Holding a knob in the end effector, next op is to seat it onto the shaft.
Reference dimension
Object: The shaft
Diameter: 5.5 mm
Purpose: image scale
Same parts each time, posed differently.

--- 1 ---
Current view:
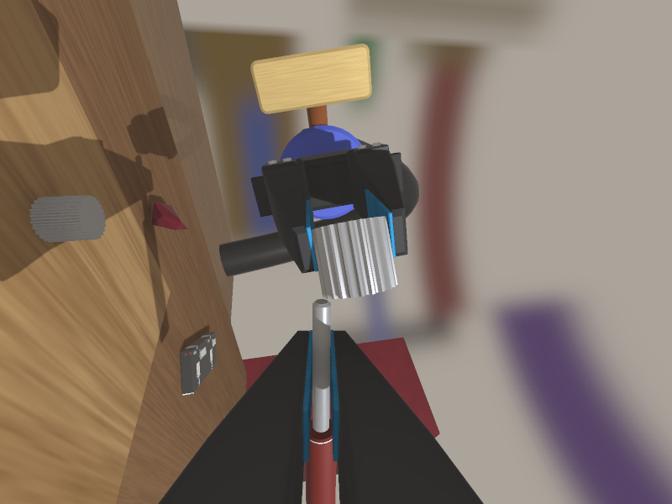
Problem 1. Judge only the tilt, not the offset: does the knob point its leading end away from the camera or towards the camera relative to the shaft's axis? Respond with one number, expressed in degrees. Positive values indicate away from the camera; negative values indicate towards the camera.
-12

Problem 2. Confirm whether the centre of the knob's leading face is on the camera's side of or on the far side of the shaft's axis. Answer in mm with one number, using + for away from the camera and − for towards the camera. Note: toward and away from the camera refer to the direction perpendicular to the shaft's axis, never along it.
1.8
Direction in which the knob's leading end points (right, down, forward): [0.18, 0.98, 0.03]

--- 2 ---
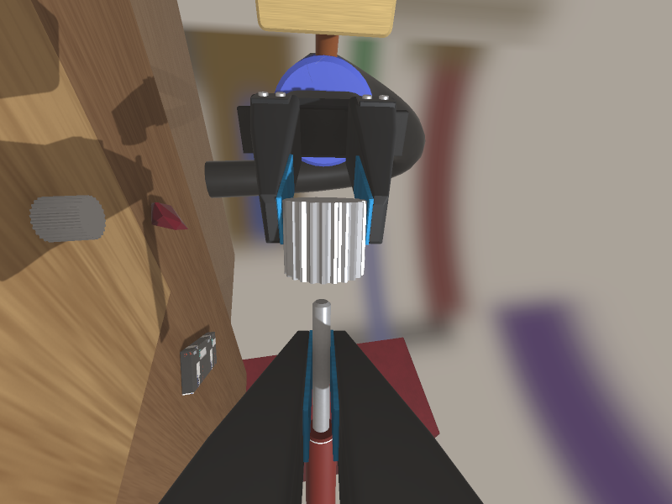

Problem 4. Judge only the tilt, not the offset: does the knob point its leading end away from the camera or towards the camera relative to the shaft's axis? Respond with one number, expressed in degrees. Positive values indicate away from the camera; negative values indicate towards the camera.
0

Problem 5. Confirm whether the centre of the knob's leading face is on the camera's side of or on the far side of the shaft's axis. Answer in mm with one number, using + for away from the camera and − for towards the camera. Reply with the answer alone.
-1.3
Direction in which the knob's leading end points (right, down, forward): [-0.02, 0.97, 0.24]

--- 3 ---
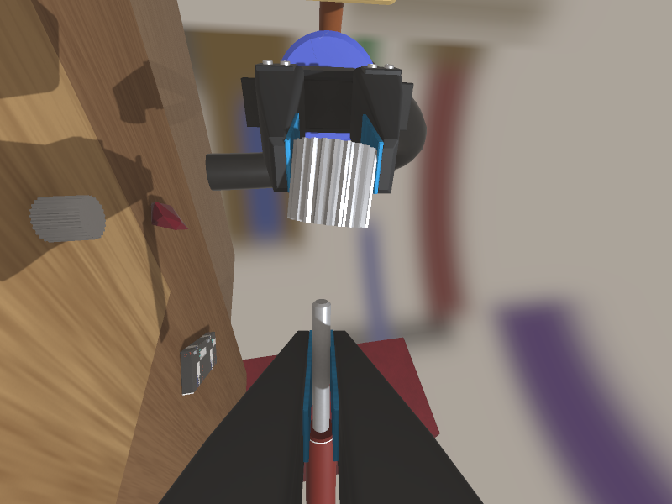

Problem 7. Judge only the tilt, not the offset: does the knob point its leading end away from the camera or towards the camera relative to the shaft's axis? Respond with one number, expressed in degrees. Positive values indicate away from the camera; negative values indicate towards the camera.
-3

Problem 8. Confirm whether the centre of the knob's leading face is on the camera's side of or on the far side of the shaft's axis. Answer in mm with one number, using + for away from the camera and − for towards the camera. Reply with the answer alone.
0.2
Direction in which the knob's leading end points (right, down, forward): [-0.11, 0.98, 0.18]

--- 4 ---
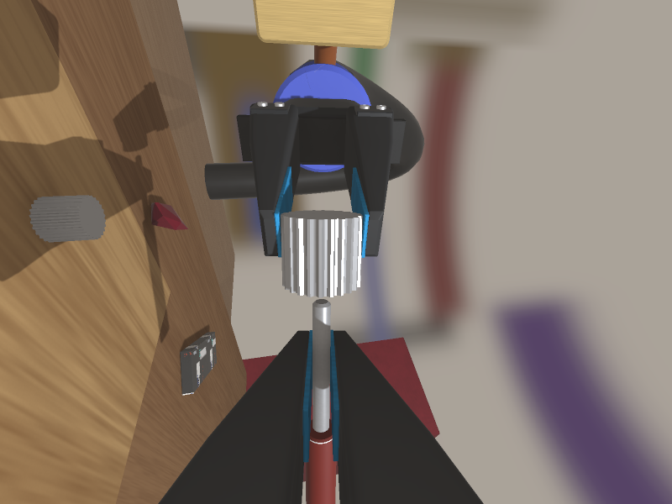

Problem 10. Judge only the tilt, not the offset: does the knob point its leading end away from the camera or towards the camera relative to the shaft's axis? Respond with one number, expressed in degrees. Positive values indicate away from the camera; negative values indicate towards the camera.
0

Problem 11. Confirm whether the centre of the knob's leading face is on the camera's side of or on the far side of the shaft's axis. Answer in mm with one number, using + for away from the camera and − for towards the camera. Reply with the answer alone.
0.0
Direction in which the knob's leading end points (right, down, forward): [-0.02, 0.97, 0.24]

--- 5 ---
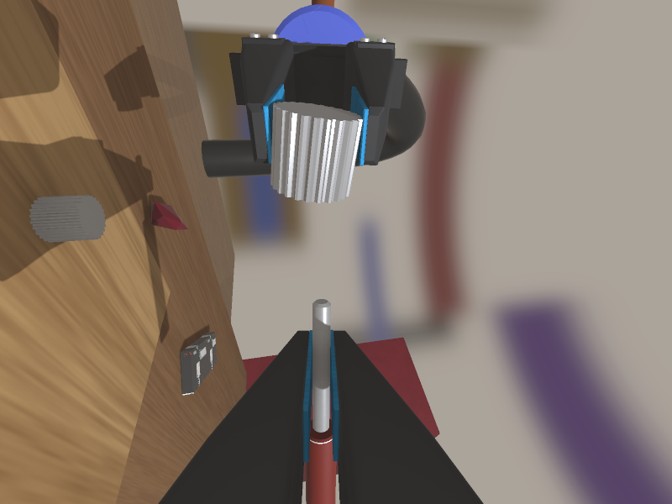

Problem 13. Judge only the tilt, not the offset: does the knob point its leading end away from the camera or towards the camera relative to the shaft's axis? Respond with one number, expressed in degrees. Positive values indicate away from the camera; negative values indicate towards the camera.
19

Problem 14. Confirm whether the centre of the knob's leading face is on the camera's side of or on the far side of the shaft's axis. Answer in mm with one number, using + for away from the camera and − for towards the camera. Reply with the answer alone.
5.0
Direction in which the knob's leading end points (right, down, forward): [-0.15, 0.83, 0.54]

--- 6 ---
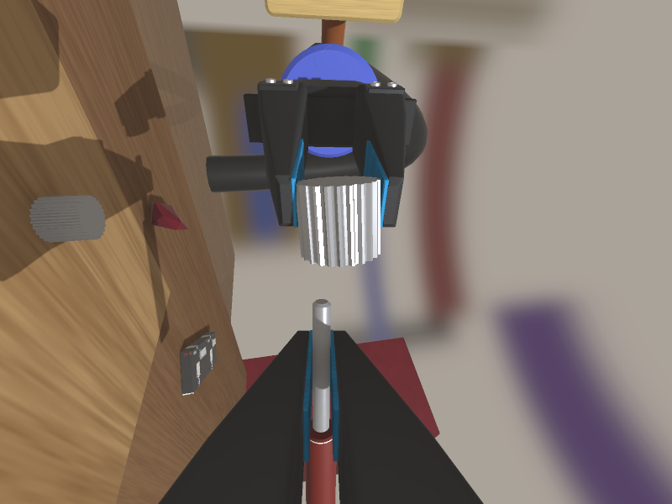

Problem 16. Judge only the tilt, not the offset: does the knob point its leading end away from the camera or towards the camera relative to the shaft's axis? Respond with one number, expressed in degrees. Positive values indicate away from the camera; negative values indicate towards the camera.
6

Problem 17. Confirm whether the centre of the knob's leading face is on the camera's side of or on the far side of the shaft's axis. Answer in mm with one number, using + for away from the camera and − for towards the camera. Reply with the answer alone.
0.4
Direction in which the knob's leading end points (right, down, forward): [0.05, 0.94, 0.34]

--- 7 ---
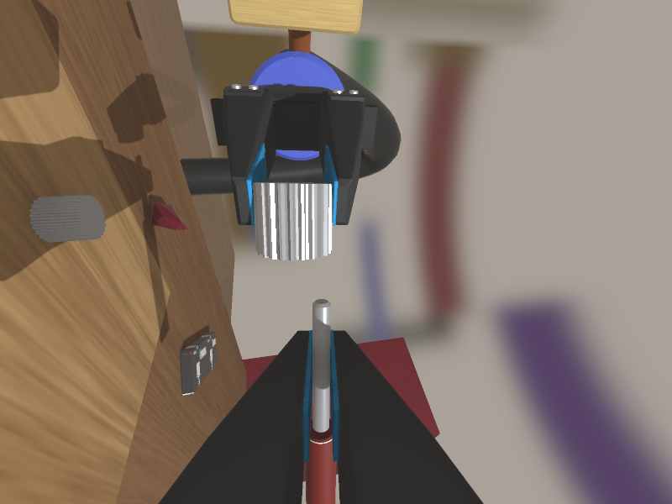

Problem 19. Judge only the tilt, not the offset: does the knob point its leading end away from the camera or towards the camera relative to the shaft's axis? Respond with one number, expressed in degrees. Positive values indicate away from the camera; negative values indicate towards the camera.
0

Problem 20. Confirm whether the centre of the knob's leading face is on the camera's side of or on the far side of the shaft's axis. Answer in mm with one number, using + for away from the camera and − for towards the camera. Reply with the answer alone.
6.1
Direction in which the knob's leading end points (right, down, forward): [-0.02, 0.97, 0.24]

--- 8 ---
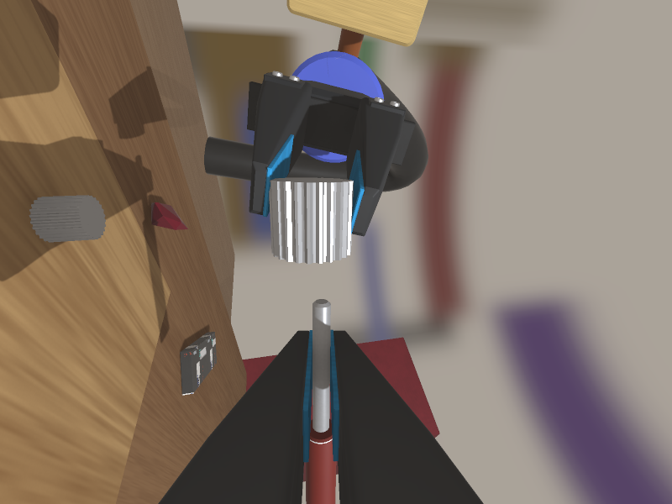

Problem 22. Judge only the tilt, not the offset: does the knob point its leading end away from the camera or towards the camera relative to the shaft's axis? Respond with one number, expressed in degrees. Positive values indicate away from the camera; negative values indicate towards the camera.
3

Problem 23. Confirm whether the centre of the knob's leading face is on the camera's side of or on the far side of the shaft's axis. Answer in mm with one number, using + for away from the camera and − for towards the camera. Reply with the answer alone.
1.2
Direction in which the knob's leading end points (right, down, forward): [-0.02, 0.96, 0.29]
